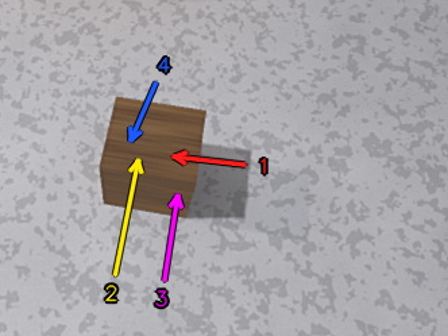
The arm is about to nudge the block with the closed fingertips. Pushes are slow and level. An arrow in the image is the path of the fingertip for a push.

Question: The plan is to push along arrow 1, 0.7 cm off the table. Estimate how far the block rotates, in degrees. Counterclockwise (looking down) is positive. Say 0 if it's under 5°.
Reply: 29
